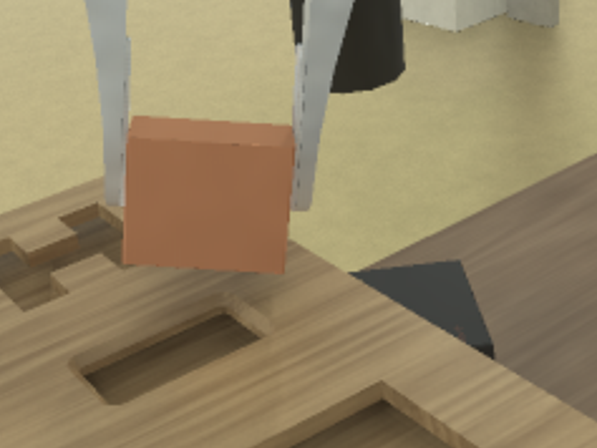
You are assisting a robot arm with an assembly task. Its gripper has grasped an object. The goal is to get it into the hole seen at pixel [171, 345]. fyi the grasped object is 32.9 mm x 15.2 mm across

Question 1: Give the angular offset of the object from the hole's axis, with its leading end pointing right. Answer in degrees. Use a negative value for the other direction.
-12

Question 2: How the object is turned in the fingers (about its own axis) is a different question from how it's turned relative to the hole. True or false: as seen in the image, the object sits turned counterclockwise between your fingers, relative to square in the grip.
False

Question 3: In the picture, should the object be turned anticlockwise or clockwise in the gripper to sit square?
anticlockwise

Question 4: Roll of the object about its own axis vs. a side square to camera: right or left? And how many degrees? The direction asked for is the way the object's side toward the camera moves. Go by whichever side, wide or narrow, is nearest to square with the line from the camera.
0°

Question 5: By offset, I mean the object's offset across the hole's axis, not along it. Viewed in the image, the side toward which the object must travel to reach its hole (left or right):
Left

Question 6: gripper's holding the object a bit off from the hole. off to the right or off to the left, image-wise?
to the right

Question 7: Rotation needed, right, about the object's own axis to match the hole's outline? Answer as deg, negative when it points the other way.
32

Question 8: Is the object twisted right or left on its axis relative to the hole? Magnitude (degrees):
32° left

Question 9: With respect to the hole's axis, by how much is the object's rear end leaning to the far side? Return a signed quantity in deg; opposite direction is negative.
5

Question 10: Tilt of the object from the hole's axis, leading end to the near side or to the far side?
near side

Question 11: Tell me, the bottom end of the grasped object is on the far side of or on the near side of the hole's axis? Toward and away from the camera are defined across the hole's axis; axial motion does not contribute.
far side

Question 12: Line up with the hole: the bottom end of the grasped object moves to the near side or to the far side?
near side
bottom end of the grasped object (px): [203, 254]
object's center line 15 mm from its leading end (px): [208, 186]
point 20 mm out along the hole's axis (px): [155, 256]
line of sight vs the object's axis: 67°
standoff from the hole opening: 9 mm
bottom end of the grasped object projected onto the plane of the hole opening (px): [209, 291]
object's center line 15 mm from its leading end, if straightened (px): [193, 190]
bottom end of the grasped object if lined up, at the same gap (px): [164, 306]
